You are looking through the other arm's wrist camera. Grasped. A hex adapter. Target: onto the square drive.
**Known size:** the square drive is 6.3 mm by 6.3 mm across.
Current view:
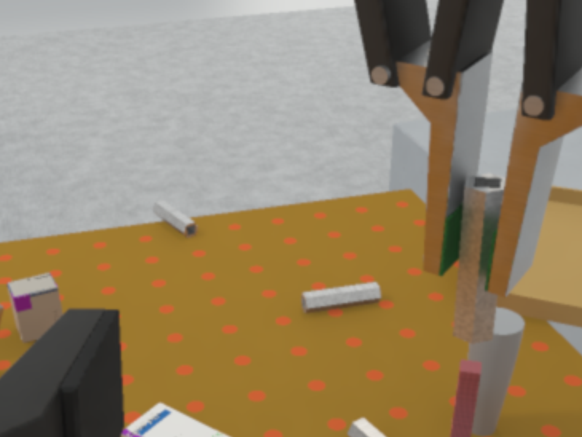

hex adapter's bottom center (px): (473, 332)
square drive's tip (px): (470, 366)
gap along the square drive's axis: 15.7 mm
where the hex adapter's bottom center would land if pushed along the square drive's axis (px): (467, 375)
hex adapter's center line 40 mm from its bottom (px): (485, 208)
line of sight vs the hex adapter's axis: 57°
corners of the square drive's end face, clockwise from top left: (460, 359), (481, 362), (480, 373), (459, 371)
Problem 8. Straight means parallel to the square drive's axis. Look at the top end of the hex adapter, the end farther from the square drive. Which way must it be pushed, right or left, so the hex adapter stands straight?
Right
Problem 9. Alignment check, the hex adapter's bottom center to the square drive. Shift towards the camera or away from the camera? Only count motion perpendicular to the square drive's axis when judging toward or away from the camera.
away
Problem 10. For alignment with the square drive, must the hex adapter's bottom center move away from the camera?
yes
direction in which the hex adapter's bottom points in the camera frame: [0.07, 0.84, 0.53]
